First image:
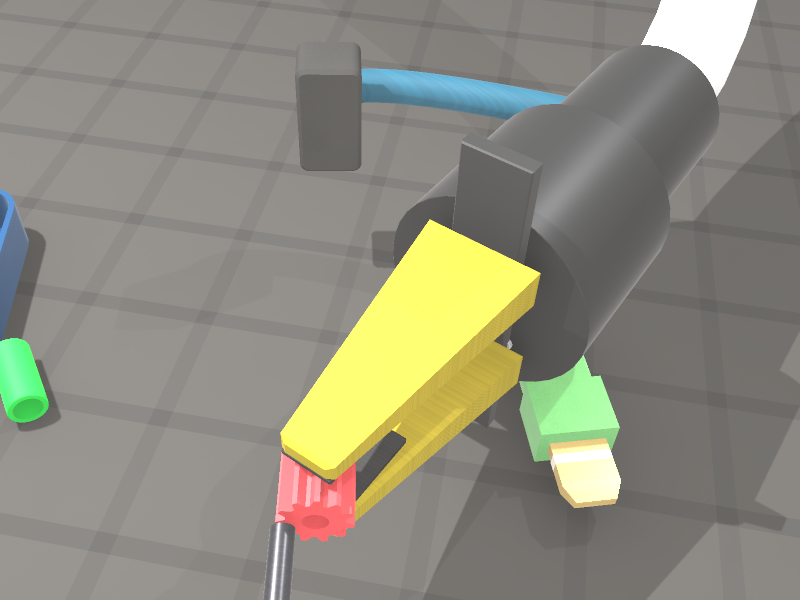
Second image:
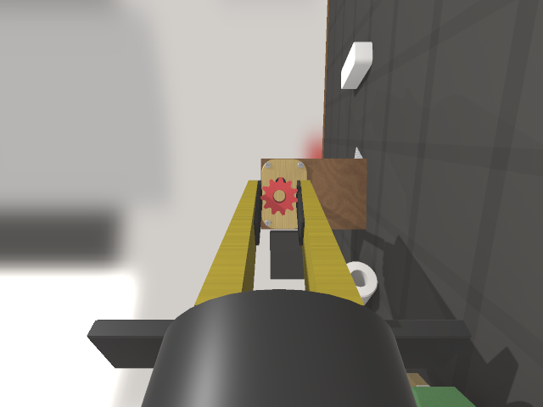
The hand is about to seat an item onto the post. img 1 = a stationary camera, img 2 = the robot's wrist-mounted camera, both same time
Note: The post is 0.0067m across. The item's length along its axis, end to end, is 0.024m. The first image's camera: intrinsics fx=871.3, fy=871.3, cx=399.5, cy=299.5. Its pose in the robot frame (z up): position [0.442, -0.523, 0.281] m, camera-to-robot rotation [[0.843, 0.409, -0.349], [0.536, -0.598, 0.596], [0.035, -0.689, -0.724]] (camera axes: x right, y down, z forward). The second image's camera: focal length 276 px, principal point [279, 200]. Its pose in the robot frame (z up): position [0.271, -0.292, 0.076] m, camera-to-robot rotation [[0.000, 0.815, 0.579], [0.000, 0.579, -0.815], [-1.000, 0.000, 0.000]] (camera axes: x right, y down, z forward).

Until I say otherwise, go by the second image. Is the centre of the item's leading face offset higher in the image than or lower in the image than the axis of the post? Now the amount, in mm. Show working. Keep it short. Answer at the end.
Leading end at [279, 195], post at [280, 182]
Gap along the axis ≈ 1.6 mm
Pushed straight on, it lands at [279, 195]
Its miss has a component of 13.2 px toward the bottom of the picture
Scale that way ≈ 1.58 px/mm
Offset = 13.2 / 1.58 = 8.4 mm
Answer: 8.4 mm lower

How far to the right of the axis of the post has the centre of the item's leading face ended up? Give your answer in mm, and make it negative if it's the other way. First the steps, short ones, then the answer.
Leading end at [279, 195], post at [280, 182]
Gap along the axis ≈ 1.6 mm
Pushed straight on, it lands at [279, 195]
Its miss has a component of 1.2 px to the left
Scale that way ≈ 1.58 px/mm
Offset = 1.2 / 1.58 = 0.8 mm
Answer: -0.8

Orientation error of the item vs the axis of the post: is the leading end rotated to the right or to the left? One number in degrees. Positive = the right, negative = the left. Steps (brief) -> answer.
Leading end at [279, 195]
20 mm back along its center line: [279, 196]
If it were straight, that would be at [279, 196]
The difference has a component of 0.0 px to the left
At about 1.8 px/mm, that's 0.0 / 1.8 = 0.0 mm
Its back end leans asin(0.0 / 20) = 0° that way
Answer: 0
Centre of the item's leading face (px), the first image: [315, 522]
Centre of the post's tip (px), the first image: [282, 529]
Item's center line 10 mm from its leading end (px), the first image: [317, 488]
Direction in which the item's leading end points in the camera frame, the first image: [0.02, 0.72, -0.69]
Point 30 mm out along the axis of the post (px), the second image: [280, 180]
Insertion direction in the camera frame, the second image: [0.00, -0.04, 1.00]
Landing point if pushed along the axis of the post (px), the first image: [314, 527]
